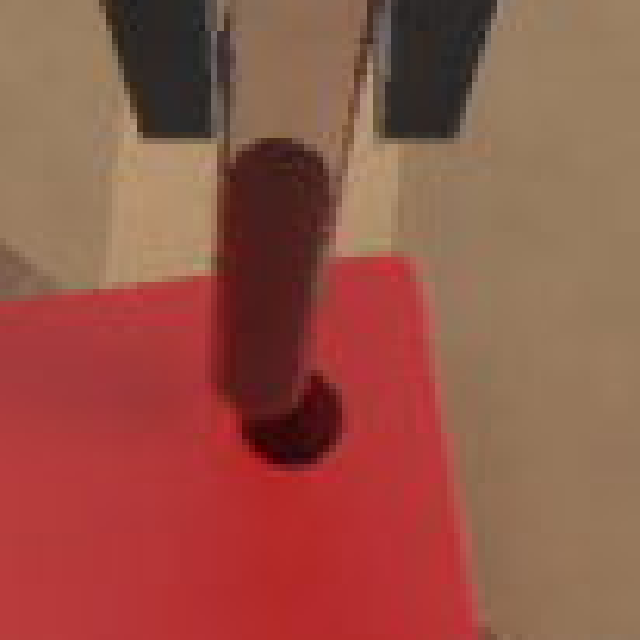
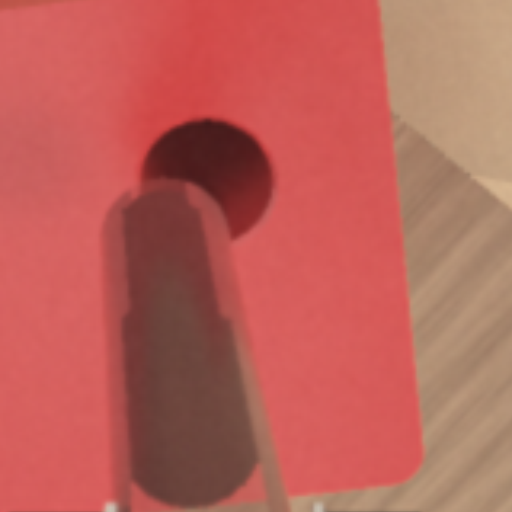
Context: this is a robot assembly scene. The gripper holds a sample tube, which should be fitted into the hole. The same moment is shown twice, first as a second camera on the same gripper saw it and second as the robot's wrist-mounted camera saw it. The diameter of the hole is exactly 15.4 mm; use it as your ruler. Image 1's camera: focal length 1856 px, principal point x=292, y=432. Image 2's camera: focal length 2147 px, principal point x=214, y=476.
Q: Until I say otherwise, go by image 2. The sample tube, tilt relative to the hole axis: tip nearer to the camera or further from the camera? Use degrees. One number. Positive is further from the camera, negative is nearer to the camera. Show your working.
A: Tip at x=164, y=238
50 mm back along its center line: x=187, y=418
If it were straight, that would be at x=152, y=451
The difference has a component of 32.9 px nearer to the camera
At about 10.33 px/mm, that's 32.9 / 10.33 = 3.2 mm
Its rear end leans asin(3.2 / 50) = 4° that way, so its tip points further from the camera
Answer: 4
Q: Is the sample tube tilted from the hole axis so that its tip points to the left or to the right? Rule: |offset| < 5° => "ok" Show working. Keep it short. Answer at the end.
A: Tip at x=164, y=238
50 mm back along its center line: x=187, y=418
If it were straight, that would be at x=152, y=451
The difference has a component of 34.6 px to the right
At about 11.57 px/mm, that's 34.6 / 11.57 = 3.0 mm
Its rear end leans asin(3.0 / 50) = 3° that way, so its tip points to the left
Answer: ok
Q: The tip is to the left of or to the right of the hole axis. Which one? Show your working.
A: Tip at x=164, y=238, hole at x=206, y=185
Gap along the axis ≈ 17.0 mm
Pushed straight in, it lands at x=167, y=183
Its miss has a component of 39.0 px to the left
Scale that way ≈ 8.75 px/mm
Offset = 39.0 / 8.75 = 4.5 mm
Answer: Left
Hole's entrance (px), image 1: x=289, y=415
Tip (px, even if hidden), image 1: x=257, y=376
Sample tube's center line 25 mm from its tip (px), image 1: x=265, y=301
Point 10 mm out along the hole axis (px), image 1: x=289, y=394
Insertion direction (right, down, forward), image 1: [0.00, 0.28, 0.96]
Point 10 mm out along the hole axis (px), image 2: x=205, y=216
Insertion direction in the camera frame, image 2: [0.00, -0.47, 0.88]
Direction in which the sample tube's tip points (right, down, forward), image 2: [-0.06, -0.41, 0.91]
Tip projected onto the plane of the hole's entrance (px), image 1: x=259, y=413
